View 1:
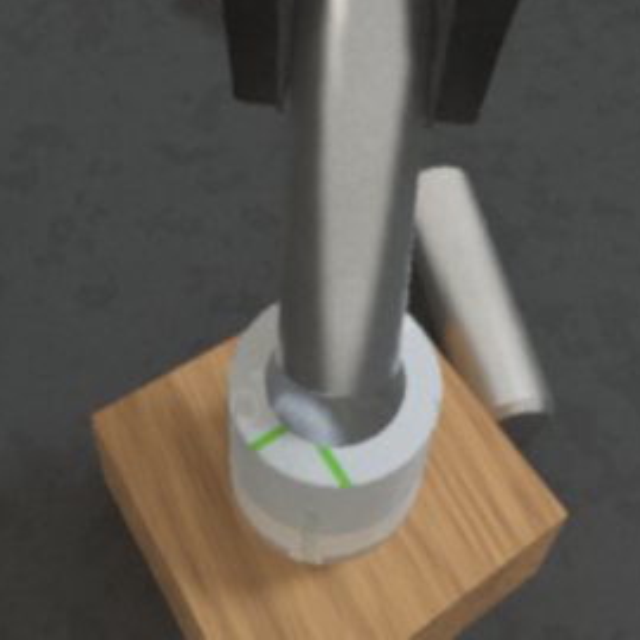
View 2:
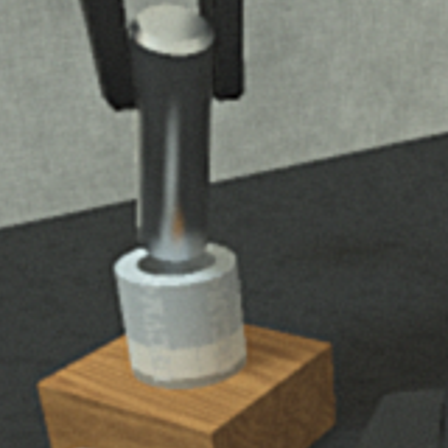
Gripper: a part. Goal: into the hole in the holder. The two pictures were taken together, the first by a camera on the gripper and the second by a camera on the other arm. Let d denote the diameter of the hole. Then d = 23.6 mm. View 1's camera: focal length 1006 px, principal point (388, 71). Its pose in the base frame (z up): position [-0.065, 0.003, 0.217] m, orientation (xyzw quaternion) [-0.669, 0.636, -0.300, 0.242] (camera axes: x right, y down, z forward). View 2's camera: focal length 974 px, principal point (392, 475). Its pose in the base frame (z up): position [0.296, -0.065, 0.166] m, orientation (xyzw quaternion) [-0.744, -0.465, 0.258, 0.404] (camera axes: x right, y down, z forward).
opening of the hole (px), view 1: (335, 378)
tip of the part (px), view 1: (337, 364)
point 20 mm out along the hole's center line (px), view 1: (343, 314)
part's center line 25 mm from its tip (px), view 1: (347, 229)
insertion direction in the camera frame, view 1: [-0.09, 0.70, 0.70]
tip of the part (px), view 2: (173, 243)
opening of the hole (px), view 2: (176, 261)
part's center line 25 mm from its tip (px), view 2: (173, 172)
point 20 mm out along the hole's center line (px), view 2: (167, 194)
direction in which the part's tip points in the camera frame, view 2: [-0.17, 0.58, 0.79]
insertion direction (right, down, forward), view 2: [0.01, 0.84, 0.54]
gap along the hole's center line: 5.6 mm
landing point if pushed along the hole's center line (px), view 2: (175, 261)
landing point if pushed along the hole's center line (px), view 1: (335, 381)
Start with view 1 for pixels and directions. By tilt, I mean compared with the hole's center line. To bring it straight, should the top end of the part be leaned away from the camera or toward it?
Lean it 23 degrees toward the camera.
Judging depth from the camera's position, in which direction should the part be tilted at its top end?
Toward the camera's position
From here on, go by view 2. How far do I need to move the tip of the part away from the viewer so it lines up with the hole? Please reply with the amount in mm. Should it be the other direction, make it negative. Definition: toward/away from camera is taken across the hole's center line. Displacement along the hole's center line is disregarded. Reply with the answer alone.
-0.4
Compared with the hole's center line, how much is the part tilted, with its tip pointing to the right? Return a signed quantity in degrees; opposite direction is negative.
-5
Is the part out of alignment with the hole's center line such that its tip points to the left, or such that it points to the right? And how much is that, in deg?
5° left
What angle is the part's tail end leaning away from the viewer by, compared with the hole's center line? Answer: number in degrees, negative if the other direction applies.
-23
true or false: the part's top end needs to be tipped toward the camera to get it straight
false
